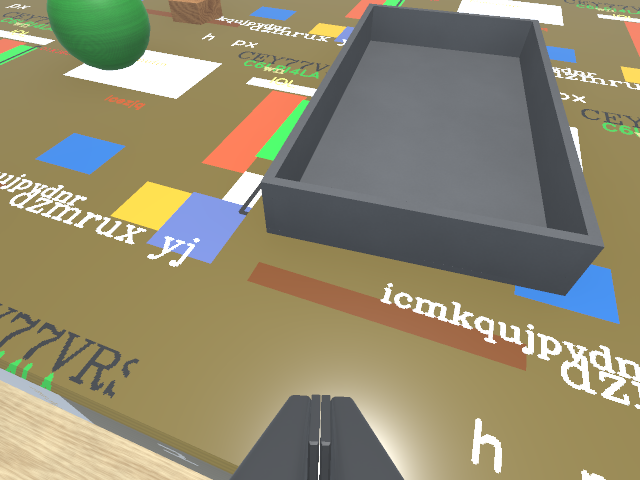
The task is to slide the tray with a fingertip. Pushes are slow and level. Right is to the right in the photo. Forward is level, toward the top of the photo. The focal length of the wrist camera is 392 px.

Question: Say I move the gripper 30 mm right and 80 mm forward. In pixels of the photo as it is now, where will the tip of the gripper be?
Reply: (393, 211)

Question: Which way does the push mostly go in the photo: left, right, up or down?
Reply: up

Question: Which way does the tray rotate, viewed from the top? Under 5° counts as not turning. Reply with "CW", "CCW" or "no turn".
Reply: no turn

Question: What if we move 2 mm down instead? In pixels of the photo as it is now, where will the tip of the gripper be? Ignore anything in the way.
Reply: (320, 416)

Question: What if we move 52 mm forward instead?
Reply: (320, 264)
